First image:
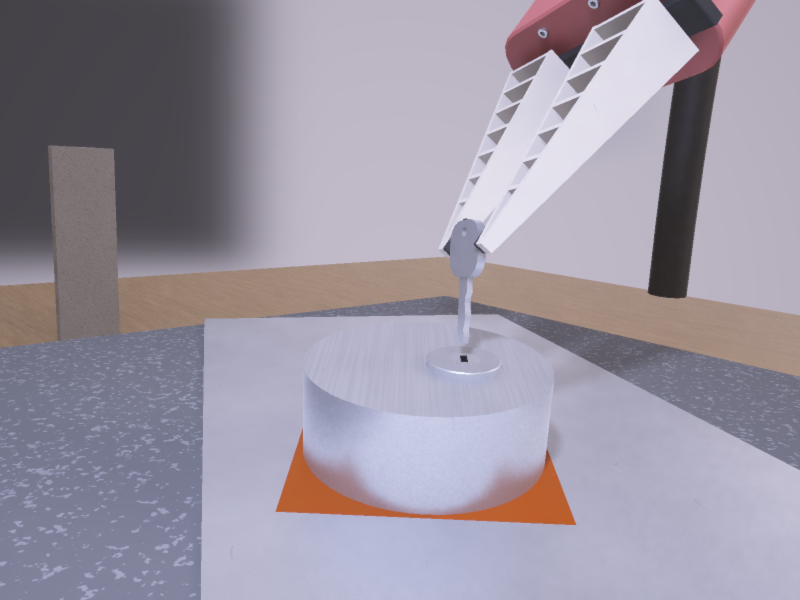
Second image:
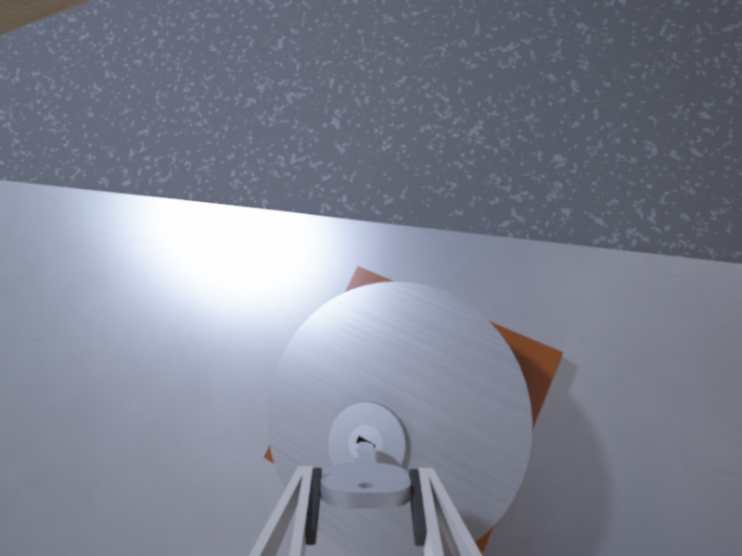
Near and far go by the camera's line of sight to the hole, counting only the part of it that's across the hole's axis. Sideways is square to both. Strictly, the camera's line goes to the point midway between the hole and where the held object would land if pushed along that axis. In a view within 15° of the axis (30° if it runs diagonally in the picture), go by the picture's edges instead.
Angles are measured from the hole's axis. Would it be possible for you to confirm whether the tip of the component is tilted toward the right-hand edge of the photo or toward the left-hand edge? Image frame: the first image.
It is tilted toward the right-hand edge.
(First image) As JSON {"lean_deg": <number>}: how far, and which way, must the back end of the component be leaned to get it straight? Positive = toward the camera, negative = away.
{"lean_deg": 17}
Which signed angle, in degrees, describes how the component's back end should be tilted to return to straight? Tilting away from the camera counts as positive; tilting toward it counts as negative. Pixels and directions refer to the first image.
-17°
